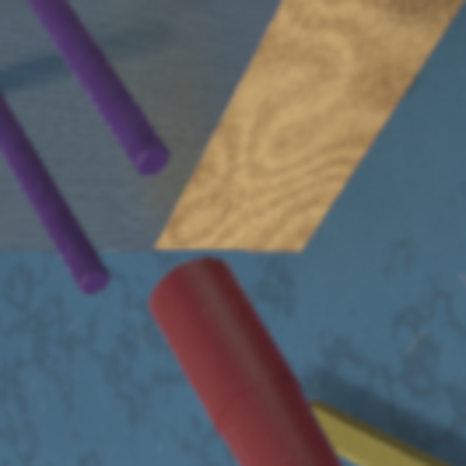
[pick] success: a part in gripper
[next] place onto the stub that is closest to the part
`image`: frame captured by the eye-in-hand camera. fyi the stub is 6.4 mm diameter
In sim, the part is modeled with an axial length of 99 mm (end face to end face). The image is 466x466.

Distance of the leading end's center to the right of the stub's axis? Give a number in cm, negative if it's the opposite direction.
-0.62
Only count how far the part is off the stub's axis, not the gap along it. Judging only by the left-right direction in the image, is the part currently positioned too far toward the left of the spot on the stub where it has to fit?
Yes
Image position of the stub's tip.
[154, 162]
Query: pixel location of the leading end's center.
[189, 288]
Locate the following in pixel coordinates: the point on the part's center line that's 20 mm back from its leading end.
[246, 386]
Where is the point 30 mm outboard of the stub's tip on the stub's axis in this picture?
[240, 293]
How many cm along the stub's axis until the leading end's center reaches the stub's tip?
2.41 cm
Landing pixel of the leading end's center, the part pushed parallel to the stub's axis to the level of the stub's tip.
[123, 184]
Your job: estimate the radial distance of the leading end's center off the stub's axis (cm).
0.62
